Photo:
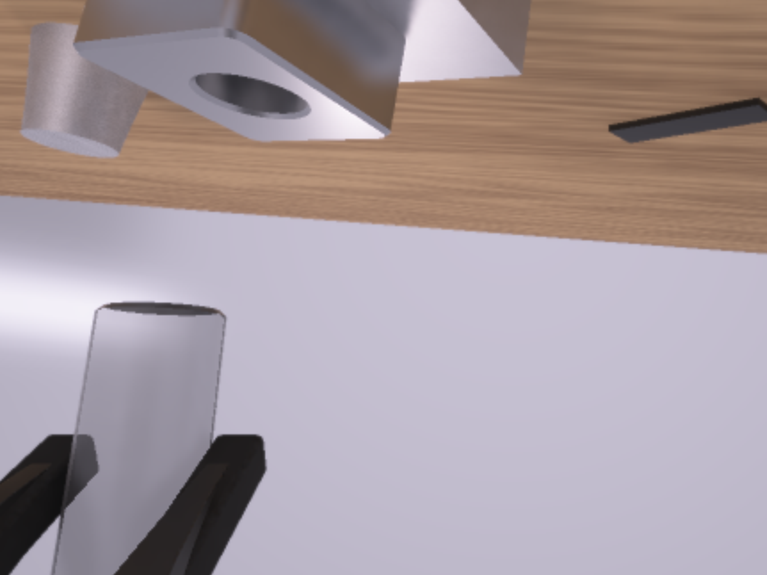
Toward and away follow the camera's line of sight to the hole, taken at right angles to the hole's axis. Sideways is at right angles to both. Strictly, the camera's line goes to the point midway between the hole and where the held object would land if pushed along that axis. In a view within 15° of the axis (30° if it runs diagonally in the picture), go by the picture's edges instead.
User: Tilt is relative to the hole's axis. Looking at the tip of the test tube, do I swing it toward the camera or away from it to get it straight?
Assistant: Toward

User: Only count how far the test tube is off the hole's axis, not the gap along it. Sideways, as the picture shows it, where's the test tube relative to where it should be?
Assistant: Too far left

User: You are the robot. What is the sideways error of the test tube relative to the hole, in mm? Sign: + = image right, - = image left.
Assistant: -7 mm

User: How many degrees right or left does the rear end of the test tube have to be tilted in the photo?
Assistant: 5° left.

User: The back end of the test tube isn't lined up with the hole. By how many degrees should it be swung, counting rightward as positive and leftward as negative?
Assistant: -5°

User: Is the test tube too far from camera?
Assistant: No
